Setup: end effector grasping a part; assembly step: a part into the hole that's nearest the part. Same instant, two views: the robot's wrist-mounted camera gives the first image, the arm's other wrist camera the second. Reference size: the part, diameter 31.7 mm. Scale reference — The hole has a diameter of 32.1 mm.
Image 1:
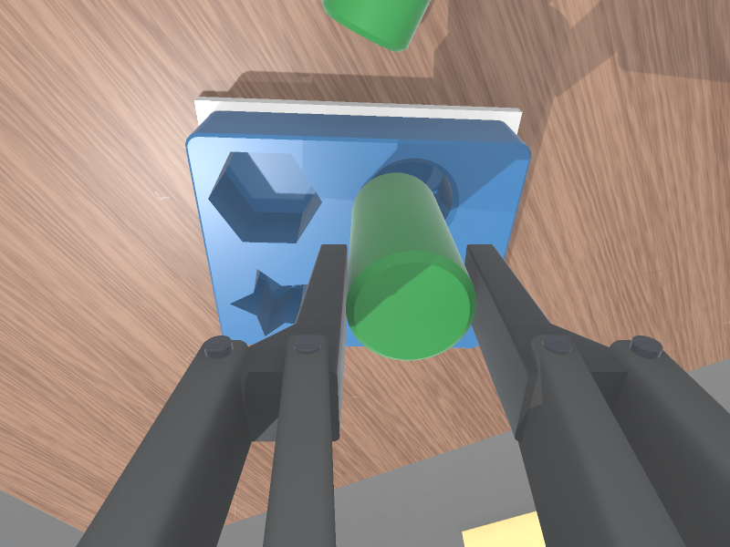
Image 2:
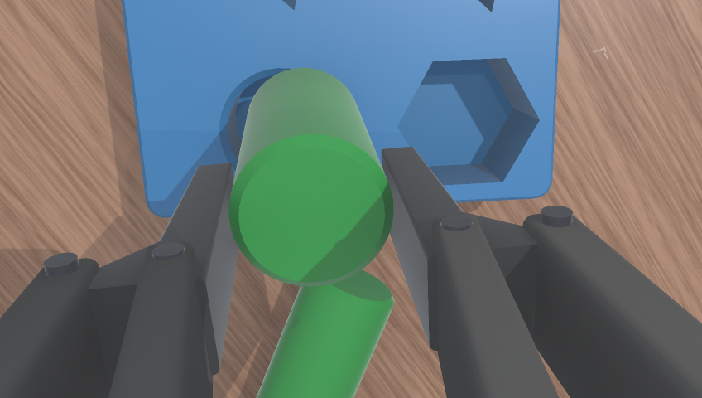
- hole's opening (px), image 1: (410, 204)
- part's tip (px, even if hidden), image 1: (394, 212)
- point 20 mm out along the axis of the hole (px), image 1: (417, 230)
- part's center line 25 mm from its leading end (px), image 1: (399, 240)
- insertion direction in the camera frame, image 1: [-0.02, -0.57, 0.82]
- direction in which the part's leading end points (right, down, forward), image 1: [0.00, -0.47, 0.88]
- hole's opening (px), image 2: (282, 131)
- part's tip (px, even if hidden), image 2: (303, 122)
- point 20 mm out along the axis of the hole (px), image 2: (280, 144)
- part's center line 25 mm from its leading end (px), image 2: (306, 148)
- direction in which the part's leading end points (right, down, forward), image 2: [-0.09, -0.37, 0.92]
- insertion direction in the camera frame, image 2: [-0.06, -0.26, 0.96]
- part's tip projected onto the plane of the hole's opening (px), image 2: (303, 121)
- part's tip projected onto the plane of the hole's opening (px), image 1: (394, 210)

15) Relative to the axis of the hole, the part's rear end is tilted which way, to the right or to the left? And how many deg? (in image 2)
2 degrees right

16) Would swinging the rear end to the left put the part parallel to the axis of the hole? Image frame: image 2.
yes

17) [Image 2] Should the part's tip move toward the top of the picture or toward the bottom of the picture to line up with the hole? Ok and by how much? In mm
3.0 mm down

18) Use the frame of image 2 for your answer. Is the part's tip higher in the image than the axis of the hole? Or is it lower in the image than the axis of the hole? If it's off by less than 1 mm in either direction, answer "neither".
higher

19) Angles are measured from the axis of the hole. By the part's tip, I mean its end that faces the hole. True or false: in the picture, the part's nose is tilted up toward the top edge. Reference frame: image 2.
True
